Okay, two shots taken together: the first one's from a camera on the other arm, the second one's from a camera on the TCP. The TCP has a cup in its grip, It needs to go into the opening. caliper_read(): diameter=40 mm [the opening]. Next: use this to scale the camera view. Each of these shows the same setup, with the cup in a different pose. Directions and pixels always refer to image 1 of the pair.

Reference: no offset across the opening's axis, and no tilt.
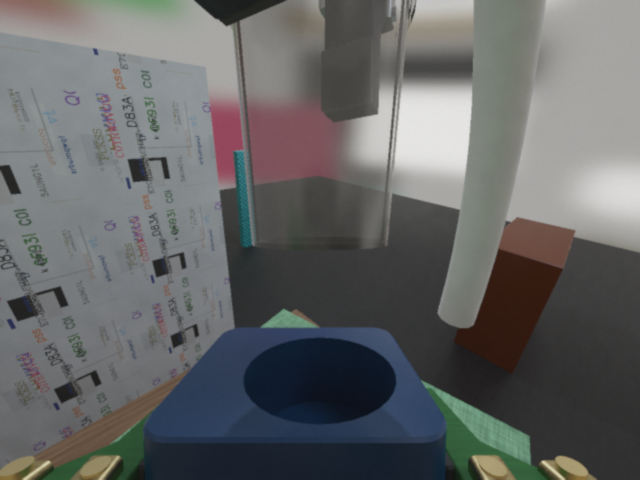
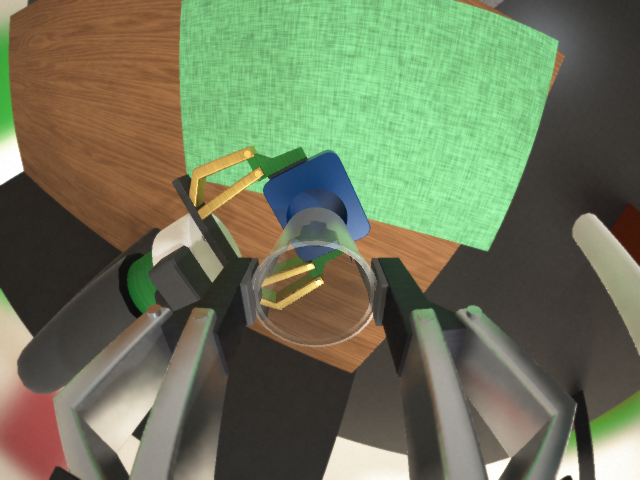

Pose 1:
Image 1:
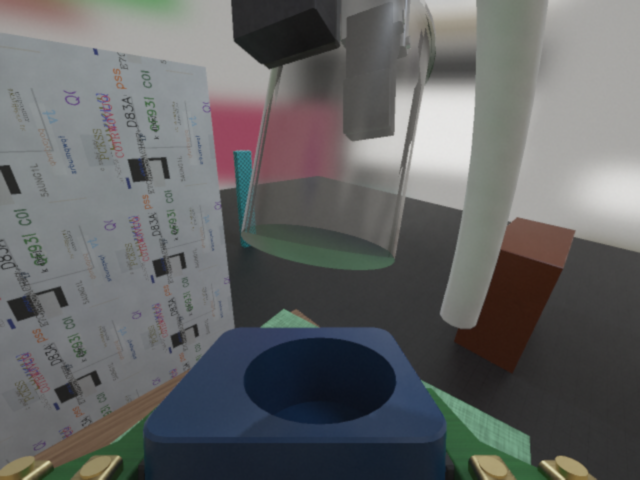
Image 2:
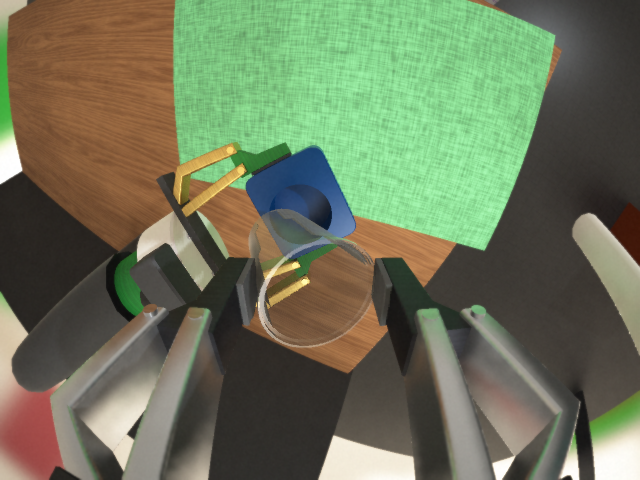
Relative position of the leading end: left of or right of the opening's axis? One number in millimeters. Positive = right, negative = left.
-0.7

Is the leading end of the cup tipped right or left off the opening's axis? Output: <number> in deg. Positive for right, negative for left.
-10

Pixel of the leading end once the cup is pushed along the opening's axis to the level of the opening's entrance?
(317, 389)

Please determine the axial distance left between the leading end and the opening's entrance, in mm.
32.8

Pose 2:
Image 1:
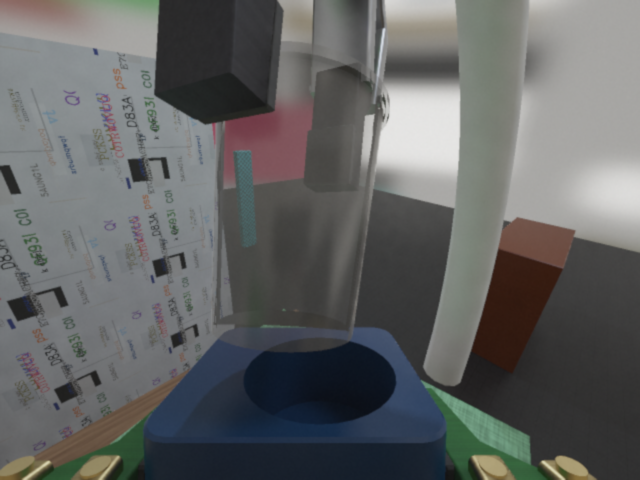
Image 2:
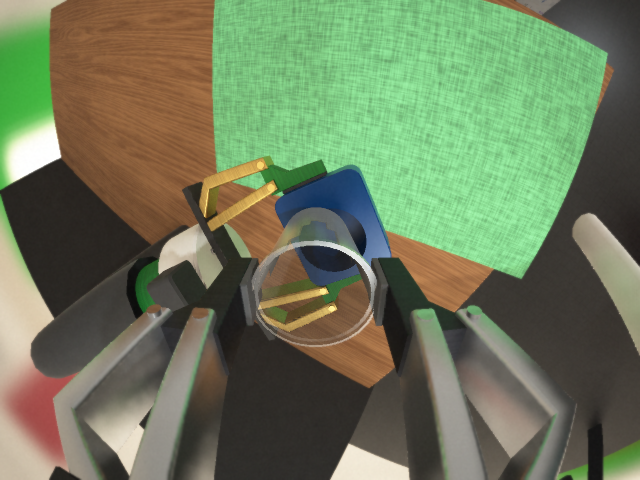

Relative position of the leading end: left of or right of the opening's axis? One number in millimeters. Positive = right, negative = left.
-9.3

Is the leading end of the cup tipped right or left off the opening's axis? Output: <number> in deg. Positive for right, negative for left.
-5

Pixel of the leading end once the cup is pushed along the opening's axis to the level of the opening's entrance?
(284, 377)

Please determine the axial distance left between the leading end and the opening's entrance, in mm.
13.0
